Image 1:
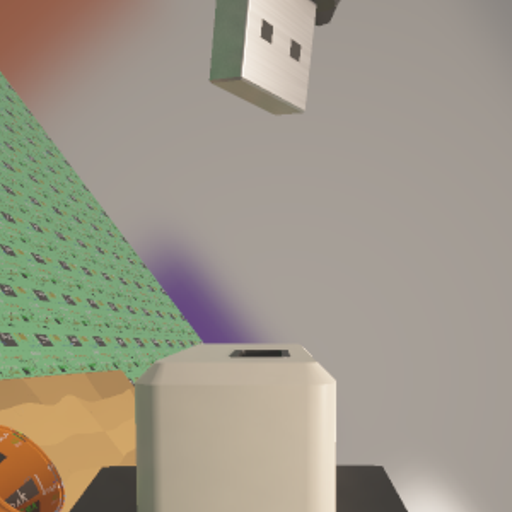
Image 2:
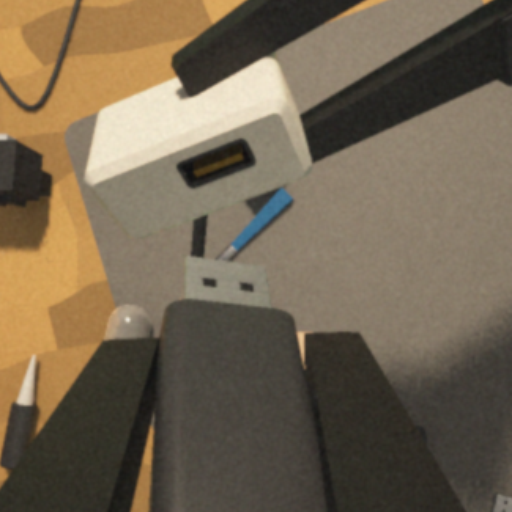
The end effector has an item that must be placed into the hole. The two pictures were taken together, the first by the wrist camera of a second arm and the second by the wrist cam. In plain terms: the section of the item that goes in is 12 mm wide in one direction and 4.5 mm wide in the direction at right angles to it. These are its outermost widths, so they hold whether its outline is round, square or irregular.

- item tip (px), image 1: (259, 99)
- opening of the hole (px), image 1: (260, 353)
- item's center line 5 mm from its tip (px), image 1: (264, 51)
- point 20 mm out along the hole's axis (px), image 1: (260, 173)
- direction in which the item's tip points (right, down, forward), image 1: [-0.11, 0.98, 0.14]
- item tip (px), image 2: (223, 271)
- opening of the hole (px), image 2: (216, 164)
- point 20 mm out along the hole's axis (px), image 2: (221, 235)
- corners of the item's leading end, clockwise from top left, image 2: (185, 254), (265, 265), (258, 287), (180, 278)
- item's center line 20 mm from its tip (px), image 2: (230, 373)
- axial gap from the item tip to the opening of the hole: 28.0 mm
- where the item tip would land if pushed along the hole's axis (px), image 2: (216, 164)
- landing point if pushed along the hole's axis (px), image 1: (259, 353)
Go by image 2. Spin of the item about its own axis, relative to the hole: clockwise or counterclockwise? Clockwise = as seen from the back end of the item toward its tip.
clockwise
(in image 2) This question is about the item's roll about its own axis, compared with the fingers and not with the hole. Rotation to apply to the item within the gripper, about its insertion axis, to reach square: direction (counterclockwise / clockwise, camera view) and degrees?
counterclockwise, 15°
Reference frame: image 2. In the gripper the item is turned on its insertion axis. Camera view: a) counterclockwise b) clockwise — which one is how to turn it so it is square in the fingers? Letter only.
a
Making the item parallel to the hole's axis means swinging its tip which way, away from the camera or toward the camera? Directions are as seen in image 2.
toward
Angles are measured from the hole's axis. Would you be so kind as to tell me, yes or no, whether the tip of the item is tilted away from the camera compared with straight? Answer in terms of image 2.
Yes
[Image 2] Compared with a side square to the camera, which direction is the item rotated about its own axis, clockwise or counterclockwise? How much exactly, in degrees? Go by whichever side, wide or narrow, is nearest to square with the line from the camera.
14° clockwise
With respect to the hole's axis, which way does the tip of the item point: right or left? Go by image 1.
left
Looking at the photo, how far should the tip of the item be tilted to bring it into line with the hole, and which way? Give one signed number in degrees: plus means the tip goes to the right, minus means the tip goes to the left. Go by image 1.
6°
